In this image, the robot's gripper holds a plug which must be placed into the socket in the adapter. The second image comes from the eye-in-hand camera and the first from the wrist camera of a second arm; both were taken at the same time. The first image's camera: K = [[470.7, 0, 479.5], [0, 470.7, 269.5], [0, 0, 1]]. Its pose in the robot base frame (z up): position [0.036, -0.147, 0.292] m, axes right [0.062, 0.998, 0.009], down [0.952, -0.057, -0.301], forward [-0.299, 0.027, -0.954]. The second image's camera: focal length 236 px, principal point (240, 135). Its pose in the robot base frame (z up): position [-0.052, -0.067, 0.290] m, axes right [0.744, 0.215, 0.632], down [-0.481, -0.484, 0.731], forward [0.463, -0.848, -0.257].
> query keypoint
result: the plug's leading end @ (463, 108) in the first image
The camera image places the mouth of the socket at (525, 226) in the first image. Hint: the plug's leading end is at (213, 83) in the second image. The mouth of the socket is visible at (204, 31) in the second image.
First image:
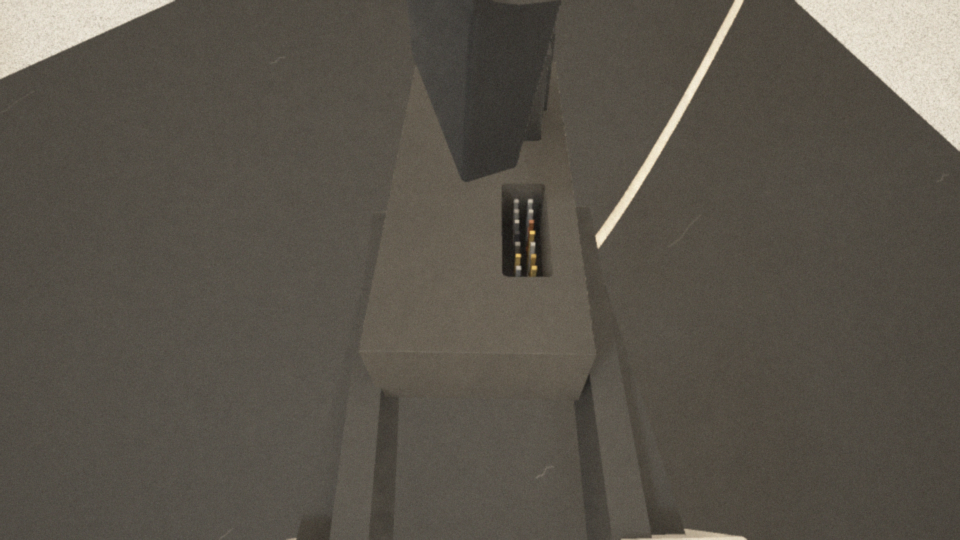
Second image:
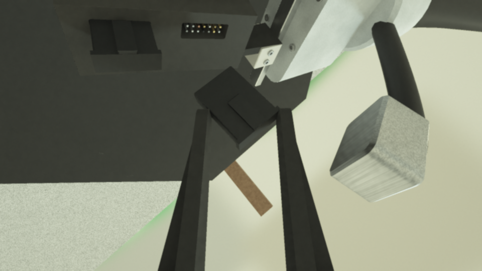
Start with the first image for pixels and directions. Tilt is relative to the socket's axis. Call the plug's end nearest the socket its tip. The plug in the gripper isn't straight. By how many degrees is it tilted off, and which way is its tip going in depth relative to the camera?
21°, tip away from the camera
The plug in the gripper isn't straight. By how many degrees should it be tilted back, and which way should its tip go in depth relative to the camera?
21°, tip toward the camera
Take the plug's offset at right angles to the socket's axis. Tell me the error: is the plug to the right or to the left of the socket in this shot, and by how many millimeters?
To the left, 9.4 millimeters
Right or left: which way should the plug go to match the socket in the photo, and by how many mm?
Right, 9.4 mm
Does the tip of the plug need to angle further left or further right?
Further right
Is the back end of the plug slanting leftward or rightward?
It slants rightward.
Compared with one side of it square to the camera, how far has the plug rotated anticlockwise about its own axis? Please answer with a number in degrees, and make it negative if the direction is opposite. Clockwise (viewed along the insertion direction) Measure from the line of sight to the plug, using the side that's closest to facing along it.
22
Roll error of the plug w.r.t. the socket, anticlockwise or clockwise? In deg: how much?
anticlockwise, 22°
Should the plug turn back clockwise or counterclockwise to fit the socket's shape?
clockwise
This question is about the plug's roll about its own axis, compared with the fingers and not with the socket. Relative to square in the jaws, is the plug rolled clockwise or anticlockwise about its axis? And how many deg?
anticlockwise, 1°
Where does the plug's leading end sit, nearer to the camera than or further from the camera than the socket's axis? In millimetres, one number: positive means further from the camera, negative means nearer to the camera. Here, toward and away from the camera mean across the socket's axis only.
0.6
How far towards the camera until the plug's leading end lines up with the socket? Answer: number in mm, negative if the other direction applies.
0.6
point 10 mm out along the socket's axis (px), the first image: (529, 180)
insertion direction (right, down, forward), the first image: [0.01, 0.61, 0.79]
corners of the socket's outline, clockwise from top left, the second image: (182, 22), (228, 24), (224, 39), (180, 38)
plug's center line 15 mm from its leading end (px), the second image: (236, 106)
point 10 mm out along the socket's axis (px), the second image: (211, 47)
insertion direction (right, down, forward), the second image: [-0.34, -0.85, 0.40]
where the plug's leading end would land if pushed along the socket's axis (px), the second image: (200, 48)
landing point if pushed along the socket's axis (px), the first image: (468, 222)
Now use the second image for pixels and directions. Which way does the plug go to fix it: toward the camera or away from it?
Toward the camera, 8.1 mm.
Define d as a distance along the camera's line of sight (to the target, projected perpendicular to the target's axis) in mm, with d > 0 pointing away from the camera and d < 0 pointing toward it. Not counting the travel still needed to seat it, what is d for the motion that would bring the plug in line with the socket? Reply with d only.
-8.1
